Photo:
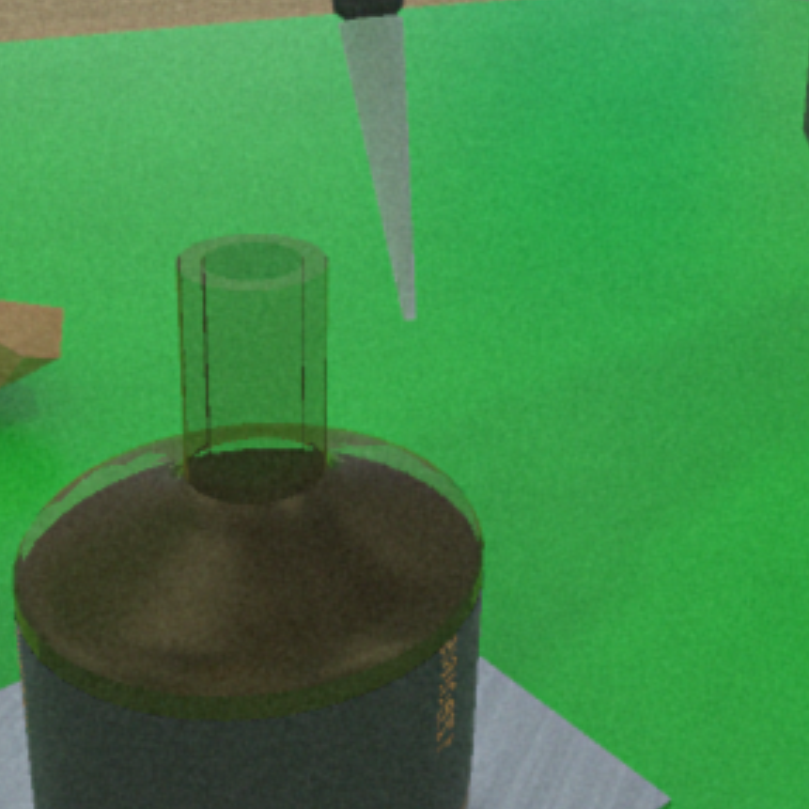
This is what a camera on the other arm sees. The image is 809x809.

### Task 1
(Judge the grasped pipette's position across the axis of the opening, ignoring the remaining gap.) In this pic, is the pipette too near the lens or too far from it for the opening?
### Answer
Too near
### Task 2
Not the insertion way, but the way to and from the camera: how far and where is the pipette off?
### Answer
35.4 mm too close to the camera
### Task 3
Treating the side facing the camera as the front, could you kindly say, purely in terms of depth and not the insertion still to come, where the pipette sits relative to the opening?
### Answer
In front of it
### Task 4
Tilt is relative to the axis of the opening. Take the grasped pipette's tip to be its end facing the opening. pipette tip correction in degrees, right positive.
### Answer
-8
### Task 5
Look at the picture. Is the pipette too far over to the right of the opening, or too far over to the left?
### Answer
right
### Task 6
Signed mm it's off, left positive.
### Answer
-14.2 mm
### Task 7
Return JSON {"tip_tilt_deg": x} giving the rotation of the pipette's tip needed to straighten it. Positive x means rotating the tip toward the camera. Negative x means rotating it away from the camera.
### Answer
{"tip_tilt_deg": -19}
